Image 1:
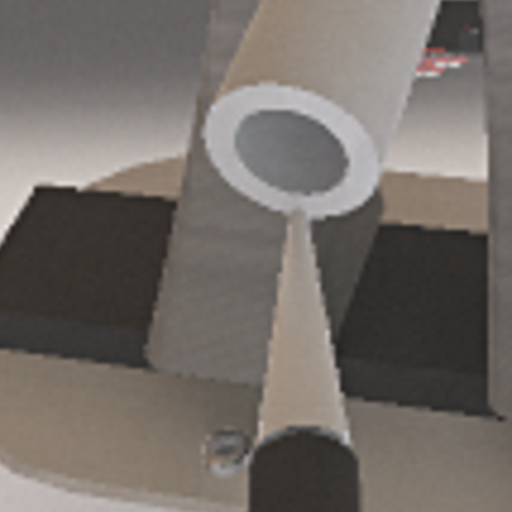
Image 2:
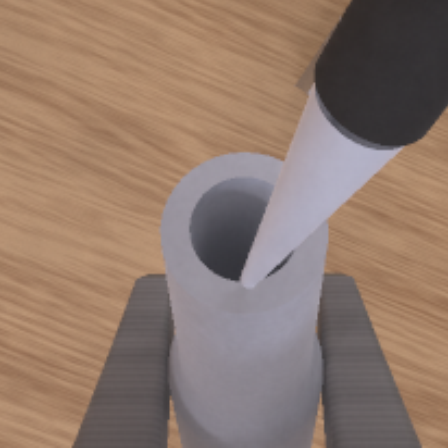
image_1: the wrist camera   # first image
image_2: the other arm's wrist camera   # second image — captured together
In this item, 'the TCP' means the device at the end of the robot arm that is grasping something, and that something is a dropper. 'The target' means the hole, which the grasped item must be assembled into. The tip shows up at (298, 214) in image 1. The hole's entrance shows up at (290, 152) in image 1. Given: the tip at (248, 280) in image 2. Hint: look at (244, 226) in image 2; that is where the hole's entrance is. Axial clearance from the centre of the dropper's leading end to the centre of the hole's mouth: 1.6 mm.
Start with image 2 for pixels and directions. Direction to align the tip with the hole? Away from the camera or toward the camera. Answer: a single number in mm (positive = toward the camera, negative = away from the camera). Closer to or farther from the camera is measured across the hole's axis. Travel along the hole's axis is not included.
-5
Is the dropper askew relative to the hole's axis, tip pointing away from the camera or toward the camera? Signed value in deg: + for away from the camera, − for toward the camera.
-2
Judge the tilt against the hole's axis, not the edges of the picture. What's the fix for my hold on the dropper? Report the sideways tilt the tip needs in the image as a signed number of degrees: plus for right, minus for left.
18°
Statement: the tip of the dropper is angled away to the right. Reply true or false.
false
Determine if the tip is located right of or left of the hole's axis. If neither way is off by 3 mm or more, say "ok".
ok
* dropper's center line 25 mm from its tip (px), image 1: (304, 483)
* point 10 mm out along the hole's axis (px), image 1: (251, 250)
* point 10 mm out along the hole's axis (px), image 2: (243, 161)
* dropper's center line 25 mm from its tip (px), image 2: (381, 79)
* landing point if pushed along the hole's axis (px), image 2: (248, 288)
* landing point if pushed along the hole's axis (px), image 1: (303, 200)
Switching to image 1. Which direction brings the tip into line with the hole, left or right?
left
